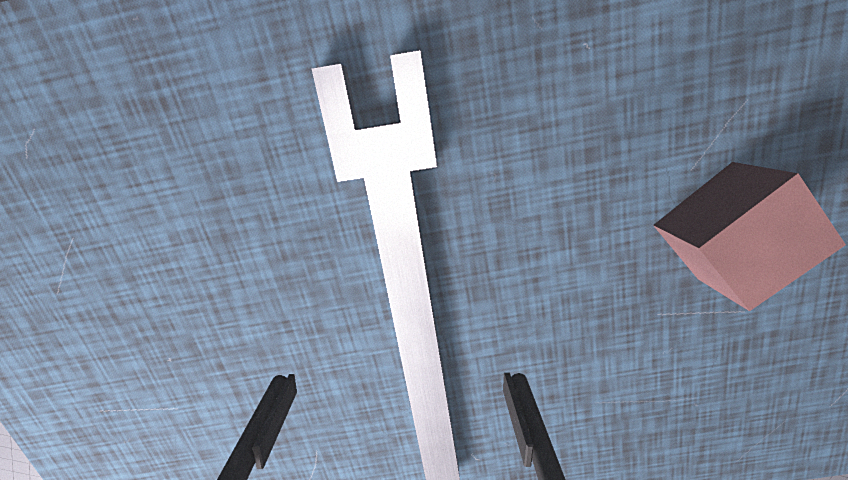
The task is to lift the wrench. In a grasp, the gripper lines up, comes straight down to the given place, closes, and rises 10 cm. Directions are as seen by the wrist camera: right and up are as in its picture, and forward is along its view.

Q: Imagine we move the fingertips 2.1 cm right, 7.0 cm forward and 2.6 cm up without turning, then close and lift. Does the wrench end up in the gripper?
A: Yes.
